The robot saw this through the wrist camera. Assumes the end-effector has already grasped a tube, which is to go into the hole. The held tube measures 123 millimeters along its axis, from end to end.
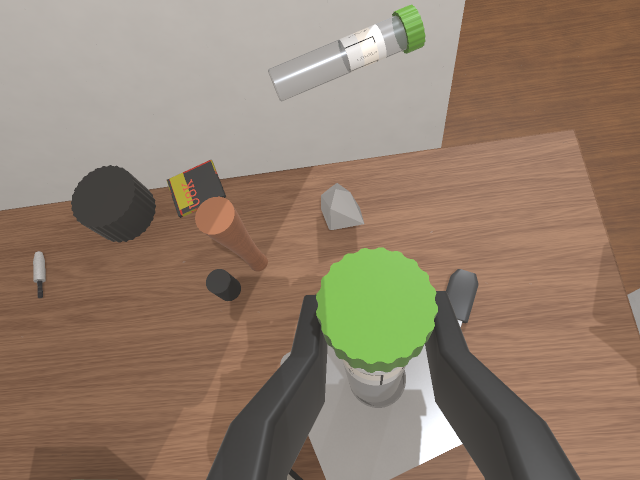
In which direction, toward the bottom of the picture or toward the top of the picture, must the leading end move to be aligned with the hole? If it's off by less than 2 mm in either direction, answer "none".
none
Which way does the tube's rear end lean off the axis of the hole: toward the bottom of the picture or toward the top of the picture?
Up
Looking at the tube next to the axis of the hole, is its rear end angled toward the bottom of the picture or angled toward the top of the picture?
Up
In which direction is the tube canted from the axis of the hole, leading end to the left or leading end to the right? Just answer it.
Left
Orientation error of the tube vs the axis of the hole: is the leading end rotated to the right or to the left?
Left
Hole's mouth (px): (376, 377)
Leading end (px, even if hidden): (373, 375)
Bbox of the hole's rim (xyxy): [350, 350, 404, 406]
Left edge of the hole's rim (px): (350, 377)
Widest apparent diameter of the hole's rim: 57 px
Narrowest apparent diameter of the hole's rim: 54 px
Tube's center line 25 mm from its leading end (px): (374, 366)
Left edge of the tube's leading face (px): (350, 375)
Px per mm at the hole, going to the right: 1.9
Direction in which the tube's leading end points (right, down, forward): [0.10, 0.43, 0.90]
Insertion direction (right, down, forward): [0.16, 0.34, 0.93]
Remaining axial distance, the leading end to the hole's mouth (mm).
Hard to tell from nearly end-on: roughly 0 to 27 mm. A side view would help.
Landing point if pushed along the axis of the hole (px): (374, 376)
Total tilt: 5.9°
